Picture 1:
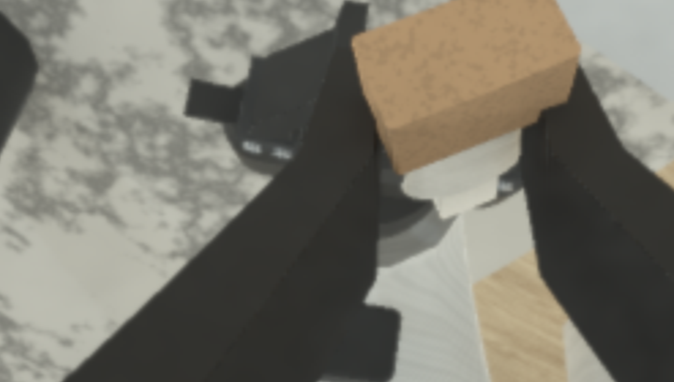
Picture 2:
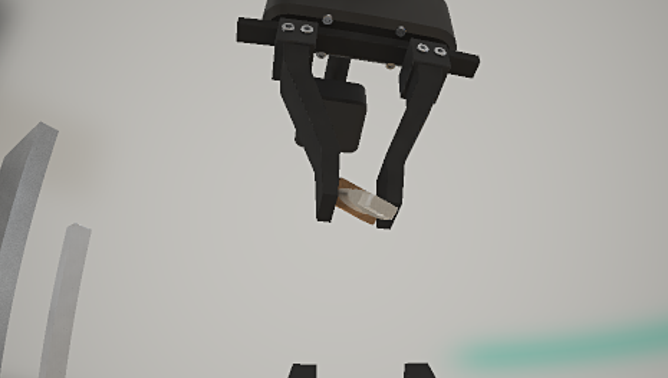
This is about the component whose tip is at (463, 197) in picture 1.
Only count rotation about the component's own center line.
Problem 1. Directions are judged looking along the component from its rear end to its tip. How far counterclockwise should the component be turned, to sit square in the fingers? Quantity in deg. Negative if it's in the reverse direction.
-21
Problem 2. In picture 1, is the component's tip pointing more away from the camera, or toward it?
Away
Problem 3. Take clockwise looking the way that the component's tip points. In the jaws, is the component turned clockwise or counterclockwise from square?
Counterclockwise
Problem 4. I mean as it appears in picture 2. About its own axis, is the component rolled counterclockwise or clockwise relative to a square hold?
Clockwise
